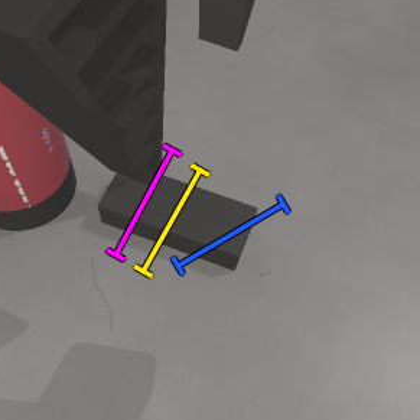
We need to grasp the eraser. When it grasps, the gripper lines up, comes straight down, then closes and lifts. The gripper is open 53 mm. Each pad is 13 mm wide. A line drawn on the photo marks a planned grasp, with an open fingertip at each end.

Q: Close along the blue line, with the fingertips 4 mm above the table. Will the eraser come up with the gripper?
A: Yes.
